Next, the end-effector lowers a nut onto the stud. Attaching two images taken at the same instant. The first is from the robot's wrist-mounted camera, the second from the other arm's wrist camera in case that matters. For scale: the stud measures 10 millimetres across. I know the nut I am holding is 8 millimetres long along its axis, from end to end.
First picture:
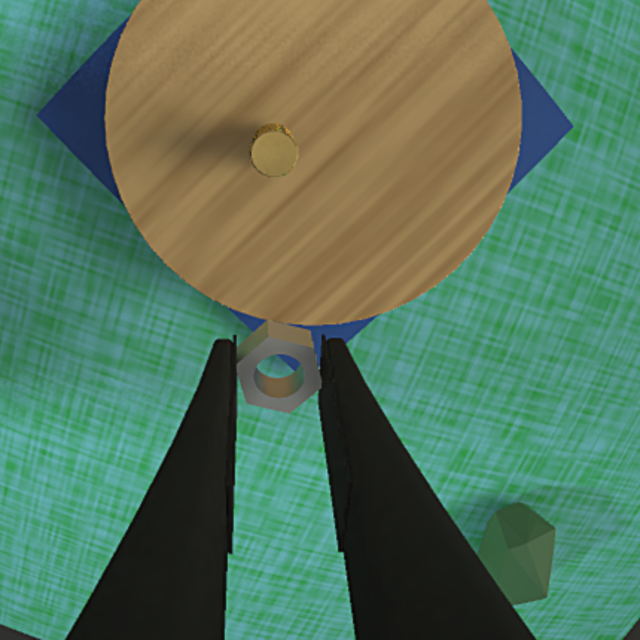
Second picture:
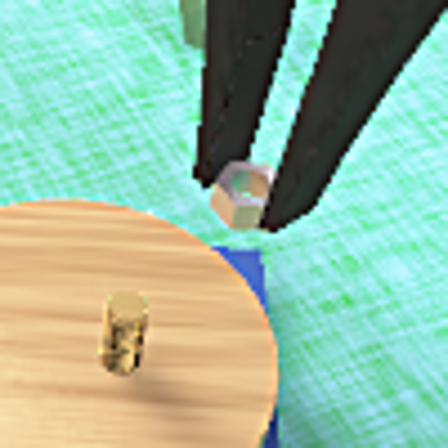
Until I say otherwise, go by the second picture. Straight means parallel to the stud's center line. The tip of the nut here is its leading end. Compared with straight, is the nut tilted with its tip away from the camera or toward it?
It's tilted with its tip toward the camera.

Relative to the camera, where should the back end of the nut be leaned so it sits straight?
Toward the camera

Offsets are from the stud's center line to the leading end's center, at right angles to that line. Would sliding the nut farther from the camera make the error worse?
Yes

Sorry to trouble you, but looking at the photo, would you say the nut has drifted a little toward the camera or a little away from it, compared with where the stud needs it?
away
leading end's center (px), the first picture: (277, 357)
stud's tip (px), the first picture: (274, 153)
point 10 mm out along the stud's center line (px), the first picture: (274, 159)
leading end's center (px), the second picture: (246, 209)
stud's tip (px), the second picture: (127, 305)
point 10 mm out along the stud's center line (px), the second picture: (131, 277)
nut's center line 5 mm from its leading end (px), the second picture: (250, 194)
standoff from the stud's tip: 2.1 mm
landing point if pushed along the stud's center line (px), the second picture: (245, 214)
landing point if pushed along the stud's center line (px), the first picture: (277, 353)
